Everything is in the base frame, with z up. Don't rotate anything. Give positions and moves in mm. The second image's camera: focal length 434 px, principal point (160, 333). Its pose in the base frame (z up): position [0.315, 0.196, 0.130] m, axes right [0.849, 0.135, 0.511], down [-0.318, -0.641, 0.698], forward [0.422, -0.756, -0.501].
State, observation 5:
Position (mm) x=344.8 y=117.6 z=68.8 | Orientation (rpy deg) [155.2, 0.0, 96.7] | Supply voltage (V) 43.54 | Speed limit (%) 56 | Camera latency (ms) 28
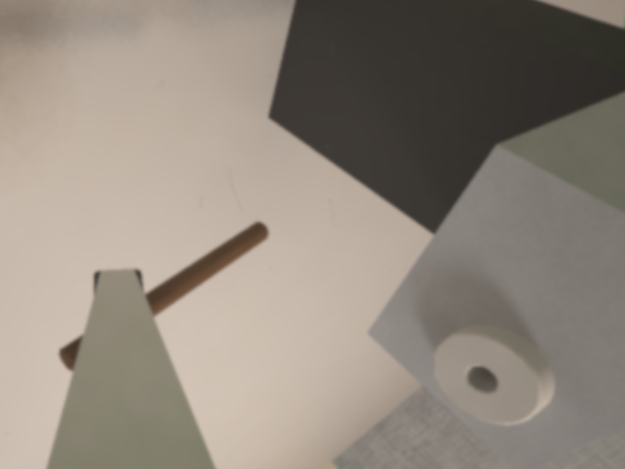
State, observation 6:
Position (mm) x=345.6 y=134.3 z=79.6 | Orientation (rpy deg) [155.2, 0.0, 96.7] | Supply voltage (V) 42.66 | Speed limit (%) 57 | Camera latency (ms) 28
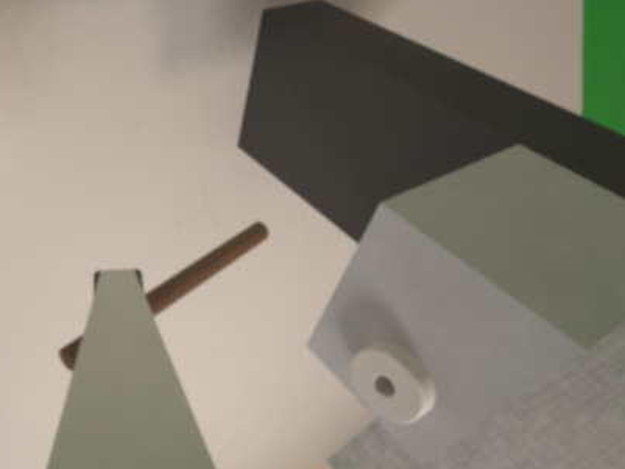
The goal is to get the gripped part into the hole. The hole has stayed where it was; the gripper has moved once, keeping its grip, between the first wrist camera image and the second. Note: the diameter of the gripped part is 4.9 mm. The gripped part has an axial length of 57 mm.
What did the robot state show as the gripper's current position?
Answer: x=345.6 y=134.3 z=79.6
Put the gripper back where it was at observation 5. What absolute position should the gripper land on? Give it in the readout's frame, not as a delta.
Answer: x=344.8 y=117.6 z=68.8
